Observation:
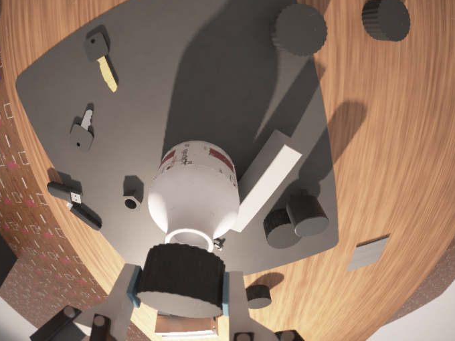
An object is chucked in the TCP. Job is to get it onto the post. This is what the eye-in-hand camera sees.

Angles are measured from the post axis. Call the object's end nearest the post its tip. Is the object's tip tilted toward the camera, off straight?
Yes.
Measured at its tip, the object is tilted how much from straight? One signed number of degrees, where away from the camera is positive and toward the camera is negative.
-10°
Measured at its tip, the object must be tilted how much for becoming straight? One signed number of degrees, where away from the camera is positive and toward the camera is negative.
+10°
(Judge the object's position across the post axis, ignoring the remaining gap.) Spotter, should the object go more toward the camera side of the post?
No
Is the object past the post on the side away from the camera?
No
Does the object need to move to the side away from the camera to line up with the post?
Yes
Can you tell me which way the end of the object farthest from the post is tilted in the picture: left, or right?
Left
